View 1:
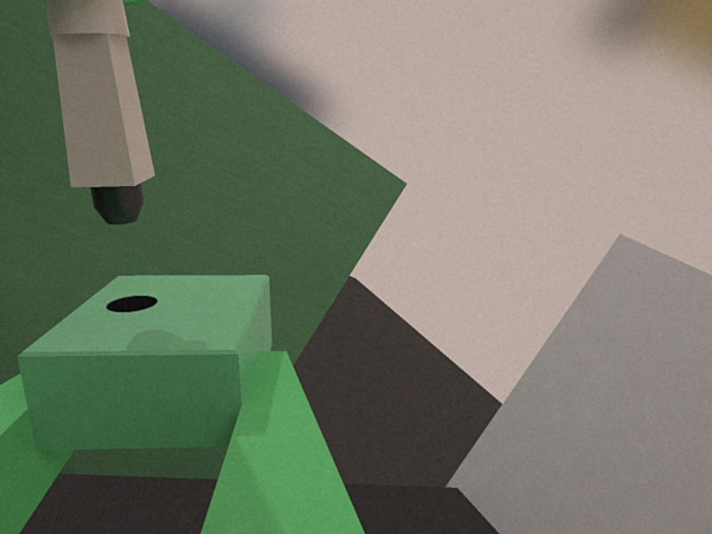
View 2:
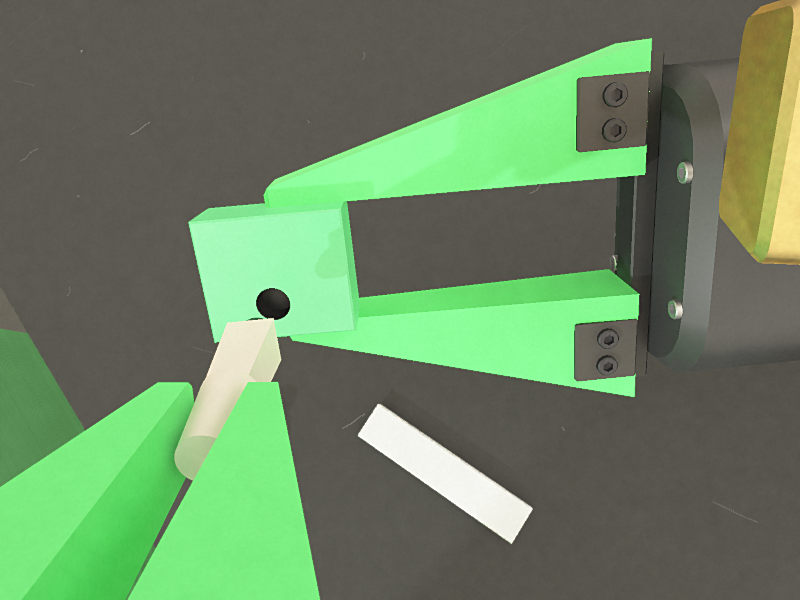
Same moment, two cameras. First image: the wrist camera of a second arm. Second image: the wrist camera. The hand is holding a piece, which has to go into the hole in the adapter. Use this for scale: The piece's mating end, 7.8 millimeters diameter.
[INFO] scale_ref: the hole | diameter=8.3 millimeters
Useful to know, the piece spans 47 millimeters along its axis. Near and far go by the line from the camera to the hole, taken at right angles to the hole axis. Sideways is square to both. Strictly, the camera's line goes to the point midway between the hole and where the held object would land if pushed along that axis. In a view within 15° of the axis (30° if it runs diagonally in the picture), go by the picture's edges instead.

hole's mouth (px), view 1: [132, 303]
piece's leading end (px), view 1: [122, 221]
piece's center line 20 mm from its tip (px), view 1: [101, 98]
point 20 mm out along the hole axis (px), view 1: [118, 192]
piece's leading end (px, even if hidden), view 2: [260, 328]
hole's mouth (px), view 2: [273, 304]
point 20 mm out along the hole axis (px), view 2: [254, 337]
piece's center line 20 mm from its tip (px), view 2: [241, 371]
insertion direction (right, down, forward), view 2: [-0.01, -0.35, 0.94]
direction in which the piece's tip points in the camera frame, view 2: [-0.05, -0.37, 0.93]
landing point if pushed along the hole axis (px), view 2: [273, 304]
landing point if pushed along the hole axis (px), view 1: [132, 303]
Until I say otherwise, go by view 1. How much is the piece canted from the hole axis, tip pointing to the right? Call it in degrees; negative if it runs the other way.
+2
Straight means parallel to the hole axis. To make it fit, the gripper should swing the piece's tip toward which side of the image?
Left
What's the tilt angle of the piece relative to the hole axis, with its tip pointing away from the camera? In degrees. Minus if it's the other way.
+1
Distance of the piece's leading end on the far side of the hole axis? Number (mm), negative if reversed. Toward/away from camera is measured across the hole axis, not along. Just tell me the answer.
-0.1
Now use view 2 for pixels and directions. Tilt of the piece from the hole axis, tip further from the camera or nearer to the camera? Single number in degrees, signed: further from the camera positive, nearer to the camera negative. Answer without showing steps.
0
